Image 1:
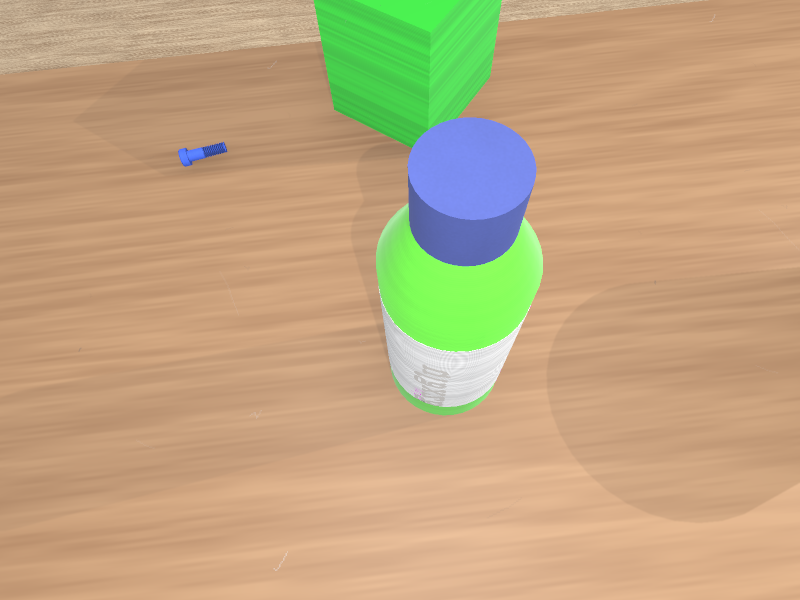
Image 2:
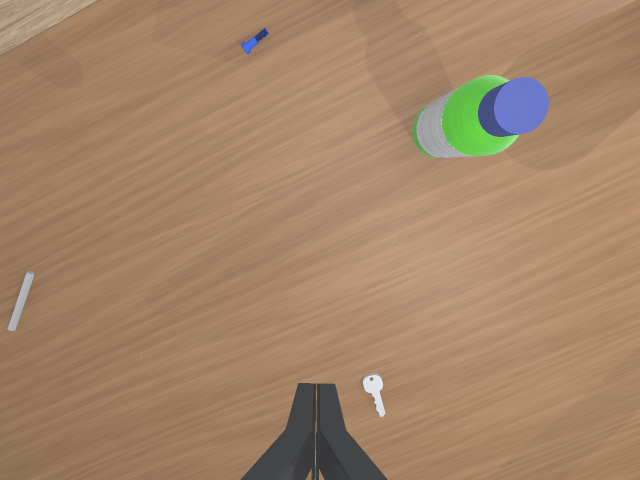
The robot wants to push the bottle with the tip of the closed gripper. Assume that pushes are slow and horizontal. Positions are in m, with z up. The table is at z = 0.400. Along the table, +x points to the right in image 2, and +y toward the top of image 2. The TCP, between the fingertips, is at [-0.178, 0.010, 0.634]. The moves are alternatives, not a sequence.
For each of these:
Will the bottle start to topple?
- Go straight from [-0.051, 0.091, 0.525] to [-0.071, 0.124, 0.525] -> Yes
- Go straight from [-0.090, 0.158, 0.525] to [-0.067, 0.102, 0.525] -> Yes
